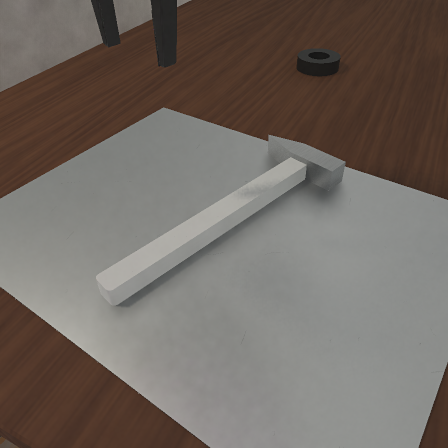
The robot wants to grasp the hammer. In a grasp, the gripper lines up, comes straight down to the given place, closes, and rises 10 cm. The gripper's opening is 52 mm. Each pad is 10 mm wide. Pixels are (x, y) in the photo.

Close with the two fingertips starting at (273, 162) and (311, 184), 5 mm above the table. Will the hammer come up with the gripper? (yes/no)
yes
